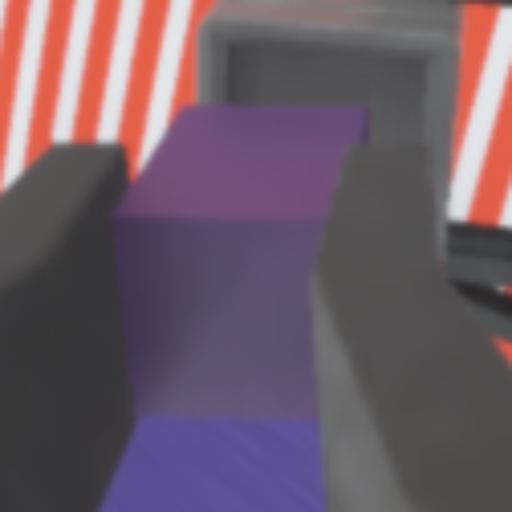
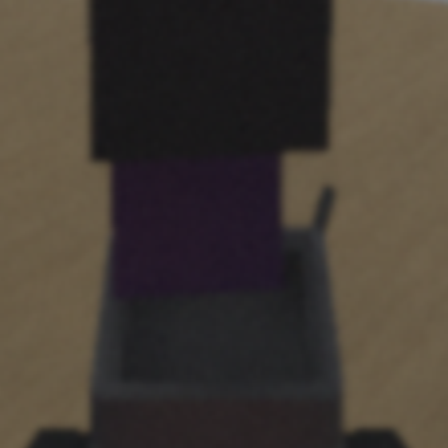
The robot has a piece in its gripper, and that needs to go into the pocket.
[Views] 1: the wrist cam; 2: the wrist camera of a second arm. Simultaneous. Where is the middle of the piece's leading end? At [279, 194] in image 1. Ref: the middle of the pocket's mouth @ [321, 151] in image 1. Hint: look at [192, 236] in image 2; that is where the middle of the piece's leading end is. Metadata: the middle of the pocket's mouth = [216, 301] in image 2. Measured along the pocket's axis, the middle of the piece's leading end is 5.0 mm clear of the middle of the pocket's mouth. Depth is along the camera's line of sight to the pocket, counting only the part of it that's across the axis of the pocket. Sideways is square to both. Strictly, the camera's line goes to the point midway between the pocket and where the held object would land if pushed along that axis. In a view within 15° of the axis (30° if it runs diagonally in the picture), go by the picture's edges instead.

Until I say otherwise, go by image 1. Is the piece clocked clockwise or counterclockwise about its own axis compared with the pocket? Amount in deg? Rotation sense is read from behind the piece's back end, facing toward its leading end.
5° counterclockwise
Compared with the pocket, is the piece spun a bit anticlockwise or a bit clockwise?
anticlockwise
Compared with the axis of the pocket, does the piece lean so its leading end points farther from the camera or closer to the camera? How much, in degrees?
0°
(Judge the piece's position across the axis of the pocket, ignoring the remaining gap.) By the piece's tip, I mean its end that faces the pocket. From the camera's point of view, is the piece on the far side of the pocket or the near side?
The far side
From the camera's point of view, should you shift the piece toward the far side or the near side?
The near side
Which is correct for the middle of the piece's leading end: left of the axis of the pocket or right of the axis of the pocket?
Left
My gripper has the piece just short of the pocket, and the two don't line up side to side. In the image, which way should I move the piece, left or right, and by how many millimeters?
Right, 2.3 mm
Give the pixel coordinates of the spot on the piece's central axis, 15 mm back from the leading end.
[253, 263]
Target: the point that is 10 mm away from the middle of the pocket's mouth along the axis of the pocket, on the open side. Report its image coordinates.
[307, 191]
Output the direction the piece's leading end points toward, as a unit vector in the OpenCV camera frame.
[0.00, -0.29, 0.96]
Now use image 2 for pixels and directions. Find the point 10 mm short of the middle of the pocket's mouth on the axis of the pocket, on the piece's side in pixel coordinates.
[216, 214]
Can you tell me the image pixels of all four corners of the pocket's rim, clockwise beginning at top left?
[132, 240], [300, 240], [314, 372], [119, 372]
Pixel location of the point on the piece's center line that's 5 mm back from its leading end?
[192, 194]
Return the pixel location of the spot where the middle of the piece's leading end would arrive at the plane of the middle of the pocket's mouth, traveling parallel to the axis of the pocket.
[192, 279]
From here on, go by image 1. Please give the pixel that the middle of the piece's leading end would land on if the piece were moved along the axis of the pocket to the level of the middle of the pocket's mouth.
[286, 174]
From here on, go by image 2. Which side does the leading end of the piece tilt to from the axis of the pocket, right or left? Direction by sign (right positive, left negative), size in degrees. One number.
0
